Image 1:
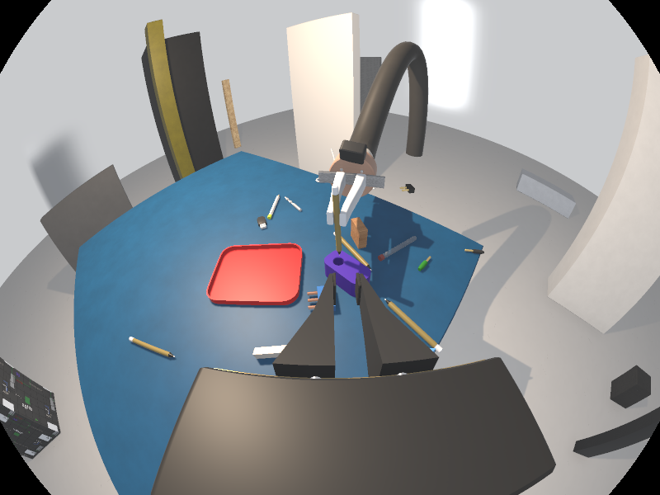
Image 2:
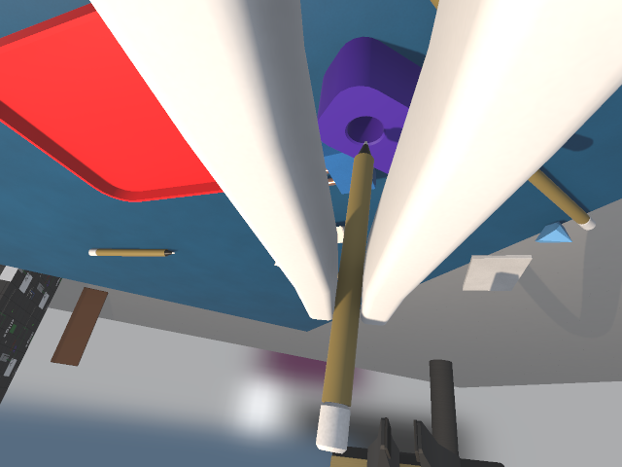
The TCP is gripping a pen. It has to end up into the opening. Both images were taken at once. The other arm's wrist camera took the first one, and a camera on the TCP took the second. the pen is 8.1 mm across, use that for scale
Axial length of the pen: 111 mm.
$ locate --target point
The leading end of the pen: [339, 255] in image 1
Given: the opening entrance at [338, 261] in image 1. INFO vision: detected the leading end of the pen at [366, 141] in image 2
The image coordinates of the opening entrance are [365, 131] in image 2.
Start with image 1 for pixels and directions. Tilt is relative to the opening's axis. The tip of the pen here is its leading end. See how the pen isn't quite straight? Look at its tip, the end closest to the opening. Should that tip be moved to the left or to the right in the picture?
Left

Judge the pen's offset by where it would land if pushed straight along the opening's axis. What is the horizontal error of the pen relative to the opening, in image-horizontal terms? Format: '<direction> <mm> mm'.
right 1.2 mm

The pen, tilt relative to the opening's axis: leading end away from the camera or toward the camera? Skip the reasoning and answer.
toward

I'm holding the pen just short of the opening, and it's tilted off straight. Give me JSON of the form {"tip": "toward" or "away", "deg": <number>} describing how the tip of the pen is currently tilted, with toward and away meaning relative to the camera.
{"tip": "toward", "deg": 2.4}

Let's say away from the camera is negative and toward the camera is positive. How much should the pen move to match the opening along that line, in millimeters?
+3.2 mm

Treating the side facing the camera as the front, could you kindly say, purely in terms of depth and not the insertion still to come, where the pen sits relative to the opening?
Behind it
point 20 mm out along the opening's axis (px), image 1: [338, 251]
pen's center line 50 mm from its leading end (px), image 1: [337, 227]
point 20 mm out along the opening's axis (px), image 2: [363, 167]
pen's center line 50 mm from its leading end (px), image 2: [354, 245]
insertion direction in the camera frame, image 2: [0.12, -0.87, 0.48]
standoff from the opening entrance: 9.1 mm
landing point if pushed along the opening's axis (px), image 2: [366, 126]
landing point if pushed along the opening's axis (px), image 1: [339, 259]

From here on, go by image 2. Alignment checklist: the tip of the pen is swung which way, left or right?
right
